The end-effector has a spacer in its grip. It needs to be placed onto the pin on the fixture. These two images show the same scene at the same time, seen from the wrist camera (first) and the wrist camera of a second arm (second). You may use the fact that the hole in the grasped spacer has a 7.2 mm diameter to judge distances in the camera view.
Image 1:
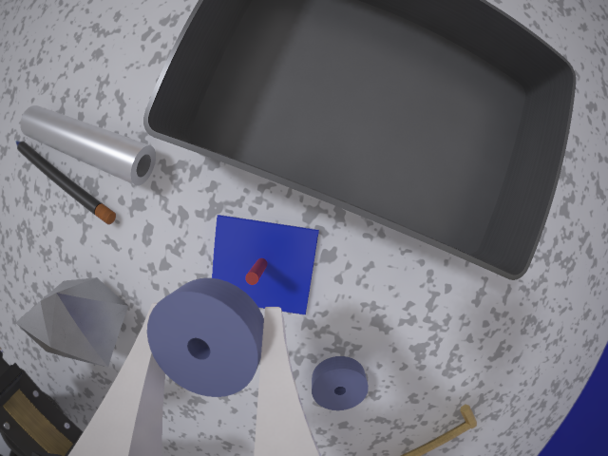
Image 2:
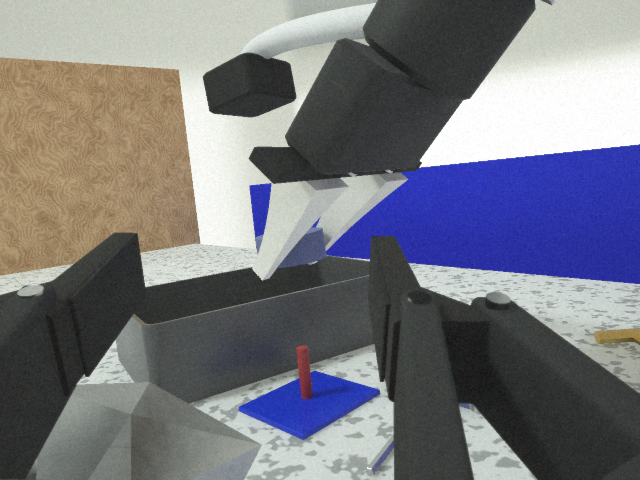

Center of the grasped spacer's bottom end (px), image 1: (215, 328)
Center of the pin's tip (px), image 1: (251, 278)
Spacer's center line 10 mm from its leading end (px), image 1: (204, 342)
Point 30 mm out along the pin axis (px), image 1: (235, 302)
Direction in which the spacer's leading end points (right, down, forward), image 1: [0.05, -0.10, 0.99]
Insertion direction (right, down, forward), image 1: [0.02, -0.13, 0.99]
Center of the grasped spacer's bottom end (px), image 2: (293, 260)
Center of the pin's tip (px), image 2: (302, 347)
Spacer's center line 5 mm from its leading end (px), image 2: (291, 251)
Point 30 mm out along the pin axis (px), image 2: (296, 292)
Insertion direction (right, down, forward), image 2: [0.10, 0.99, 0.12]
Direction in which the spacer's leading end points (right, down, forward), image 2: [0.14, 0.98, 0.12]
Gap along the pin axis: 48 mm
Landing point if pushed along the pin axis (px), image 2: (302, 349)
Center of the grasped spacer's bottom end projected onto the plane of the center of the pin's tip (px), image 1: (246, 283)
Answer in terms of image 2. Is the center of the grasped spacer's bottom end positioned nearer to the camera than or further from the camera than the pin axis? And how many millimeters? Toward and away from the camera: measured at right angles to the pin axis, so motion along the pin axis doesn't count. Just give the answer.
4 mm nearer
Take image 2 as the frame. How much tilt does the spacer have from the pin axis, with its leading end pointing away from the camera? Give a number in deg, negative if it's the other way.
0
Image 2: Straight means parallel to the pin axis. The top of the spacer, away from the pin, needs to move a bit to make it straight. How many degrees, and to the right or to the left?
3° to the right
